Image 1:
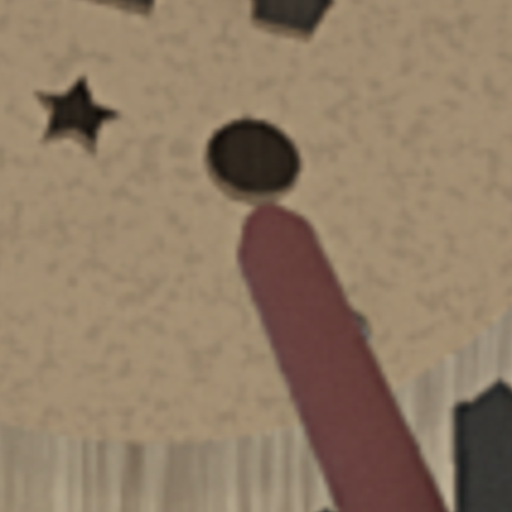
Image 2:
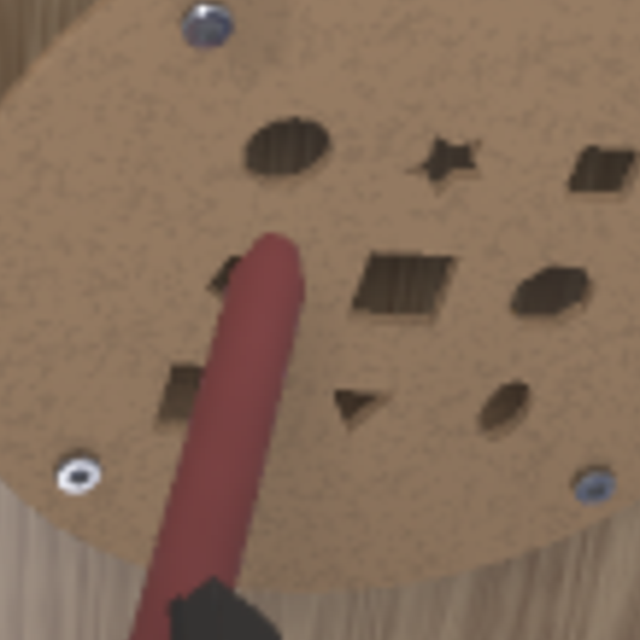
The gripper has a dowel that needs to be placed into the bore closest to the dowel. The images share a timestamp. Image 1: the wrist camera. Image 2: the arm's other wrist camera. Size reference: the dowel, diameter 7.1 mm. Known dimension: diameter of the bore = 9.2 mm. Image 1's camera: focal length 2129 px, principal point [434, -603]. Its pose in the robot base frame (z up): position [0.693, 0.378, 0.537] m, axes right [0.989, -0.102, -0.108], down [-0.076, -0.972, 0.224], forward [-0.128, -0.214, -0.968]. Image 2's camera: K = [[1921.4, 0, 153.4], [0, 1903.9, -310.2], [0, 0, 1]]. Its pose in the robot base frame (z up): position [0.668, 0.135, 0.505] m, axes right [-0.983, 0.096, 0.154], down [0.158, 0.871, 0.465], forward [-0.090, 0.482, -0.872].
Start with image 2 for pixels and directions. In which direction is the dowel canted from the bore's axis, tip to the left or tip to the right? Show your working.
Tip at [276, 249]
30 mm back along its center line: [203, 532]
If it were straight, that would be at [355, 517]
The difference has a component of 150.7 px to the left
At about 12.43 px/mm, that's 150.7 / 12.43 = 12.1 mm
Its tail end leans asin(12.1 / 30) = 24° that way, so its tip points to the right
Final answer: right
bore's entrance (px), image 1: [252, 162]
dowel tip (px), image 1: [266, 225]
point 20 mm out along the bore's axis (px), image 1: [206, 297]
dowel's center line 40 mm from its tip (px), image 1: [391, 507]
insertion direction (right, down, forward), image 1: [0.11, -0.22, 0.97]
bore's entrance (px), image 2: [287, 153]
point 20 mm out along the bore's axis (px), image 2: [335, 303]
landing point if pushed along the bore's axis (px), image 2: [252, 167]
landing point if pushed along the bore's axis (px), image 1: [289, 152]
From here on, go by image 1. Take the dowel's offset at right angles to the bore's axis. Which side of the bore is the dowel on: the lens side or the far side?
the lens side
